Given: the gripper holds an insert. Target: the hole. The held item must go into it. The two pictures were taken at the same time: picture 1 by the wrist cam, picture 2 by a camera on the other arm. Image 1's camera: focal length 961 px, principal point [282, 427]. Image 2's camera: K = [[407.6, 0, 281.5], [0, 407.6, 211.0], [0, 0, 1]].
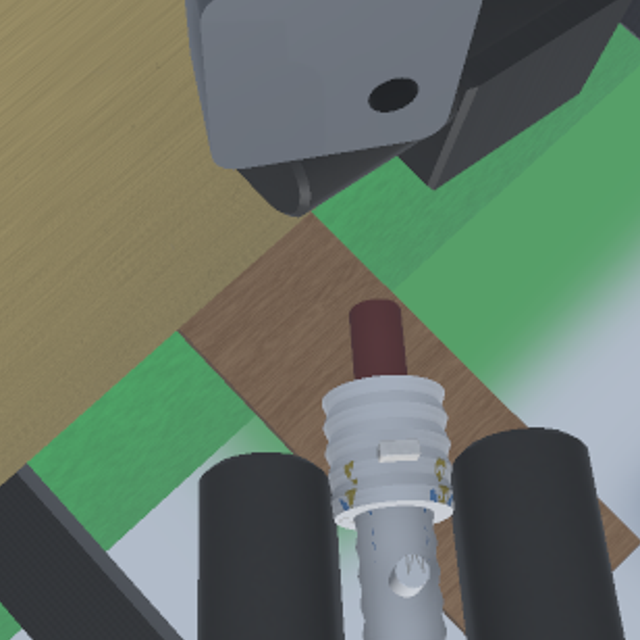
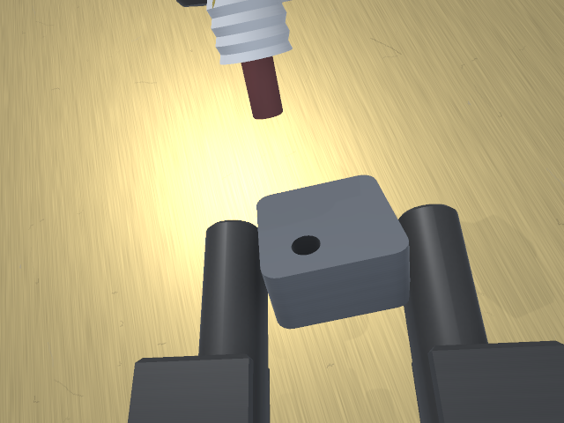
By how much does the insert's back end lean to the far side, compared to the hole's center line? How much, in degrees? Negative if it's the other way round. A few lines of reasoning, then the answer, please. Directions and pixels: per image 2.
If it were straight, the insert would be seen about 69° from end-on
It's seen about 77° from end-on
Its back end leans 77 - 69 = 8° to the far side, so its tip points to the near side
Answer: 8

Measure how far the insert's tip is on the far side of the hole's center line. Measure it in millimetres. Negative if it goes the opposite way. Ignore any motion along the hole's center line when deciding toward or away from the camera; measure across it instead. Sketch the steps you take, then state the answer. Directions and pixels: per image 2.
Image 2: tip at [268, 114], hole at [305, 245]
Image 1: tip at [374, 310], hole at [393, 95]
Let g be the gap along the axis, d the offset away from image 2's camera, and s the offset to the right in image 2
s ≈ -1.6 mm
In image 2 it looks 26.2 mm out along the axis: 0.76 g + 0.64 d + 0.01 s = 26.2
In image 1 it looks -8.7 mm across the axis (right is positive): -0.96 d + 0.28 s = -8.7
Solving: g = 27.3 mm, d = 8.6 mm
Answer: 8.6

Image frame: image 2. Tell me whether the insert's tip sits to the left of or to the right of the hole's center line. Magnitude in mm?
1.6 mm left
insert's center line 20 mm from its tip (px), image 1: [390, 477]
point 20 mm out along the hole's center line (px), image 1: [433, 236]
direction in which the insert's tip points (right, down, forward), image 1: [-0.05, -0.94, 0.34]
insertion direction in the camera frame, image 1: [-0.20, -0.93, 0.32]
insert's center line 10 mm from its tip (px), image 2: [257, 61]
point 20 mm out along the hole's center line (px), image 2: [288, 164]
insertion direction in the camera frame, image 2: [0.20, 0.80, 0.57]
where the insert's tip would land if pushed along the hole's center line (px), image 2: [293, 223]
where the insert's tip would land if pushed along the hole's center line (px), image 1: [324, 115]

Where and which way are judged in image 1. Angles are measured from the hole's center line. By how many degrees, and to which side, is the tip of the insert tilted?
8° to the right

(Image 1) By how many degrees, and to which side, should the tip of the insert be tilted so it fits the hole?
8° to the left
